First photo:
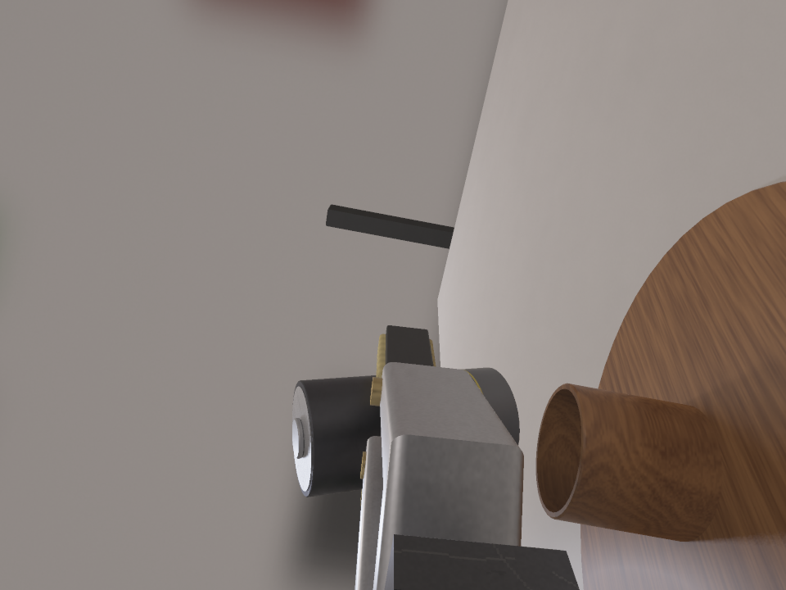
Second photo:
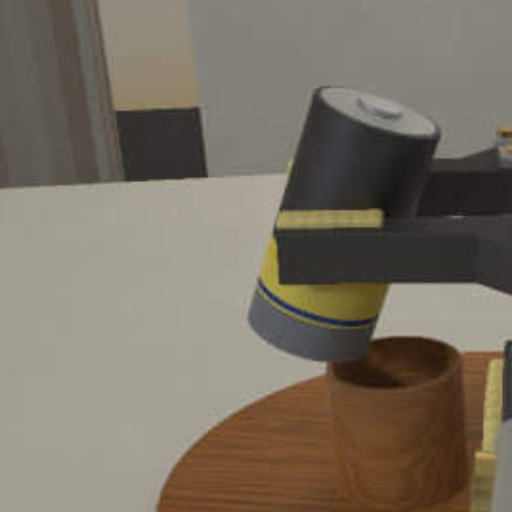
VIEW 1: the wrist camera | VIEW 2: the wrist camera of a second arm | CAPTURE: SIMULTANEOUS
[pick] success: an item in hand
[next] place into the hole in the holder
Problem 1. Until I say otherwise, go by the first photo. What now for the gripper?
Swing the item's tail end 14° up in the image and 16° farther from the camera, pivoting on its leading end. Move the item 4.5 mm down in the image and 17.9 mm closer to the camera. Then slide it straight in.
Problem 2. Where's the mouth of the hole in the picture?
(557, 448)
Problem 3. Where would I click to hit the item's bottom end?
(493, 417)
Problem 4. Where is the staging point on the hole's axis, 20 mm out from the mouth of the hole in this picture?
(470, 433)
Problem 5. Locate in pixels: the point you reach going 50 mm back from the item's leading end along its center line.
(300, 437)
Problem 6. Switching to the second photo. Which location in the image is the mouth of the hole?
(394, 361)
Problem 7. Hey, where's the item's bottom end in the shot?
(308, 332)
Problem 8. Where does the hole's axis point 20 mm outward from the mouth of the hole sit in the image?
(388, 276)
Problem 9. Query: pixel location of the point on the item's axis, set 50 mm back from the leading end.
(378, 110)
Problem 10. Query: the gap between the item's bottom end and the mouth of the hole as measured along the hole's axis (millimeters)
11.1 mm
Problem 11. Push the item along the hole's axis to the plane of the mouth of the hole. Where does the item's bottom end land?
(313, 380)
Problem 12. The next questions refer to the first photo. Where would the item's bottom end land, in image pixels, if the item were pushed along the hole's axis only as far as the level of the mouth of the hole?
(535, 425)
